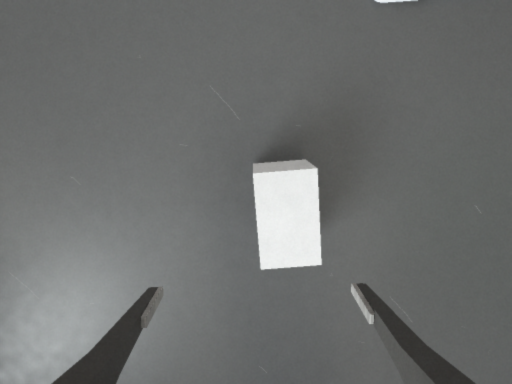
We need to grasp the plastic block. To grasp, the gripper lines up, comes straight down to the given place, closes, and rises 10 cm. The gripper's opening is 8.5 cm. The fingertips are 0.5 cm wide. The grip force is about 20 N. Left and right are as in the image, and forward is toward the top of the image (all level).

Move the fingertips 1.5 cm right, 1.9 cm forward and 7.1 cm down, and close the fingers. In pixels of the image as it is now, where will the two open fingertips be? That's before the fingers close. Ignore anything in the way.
(213, 208) and (344, 206)

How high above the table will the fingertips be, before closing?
2.0 cm

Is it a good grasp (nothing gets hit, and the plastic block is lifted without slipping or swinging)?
Yes.

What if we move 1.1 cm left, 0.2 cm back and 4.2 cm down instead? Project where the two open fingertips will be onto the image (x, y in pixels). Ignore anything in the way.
(163, 257) and (310, 254)

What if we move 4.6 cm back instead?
(169, 378) and (345, 375)
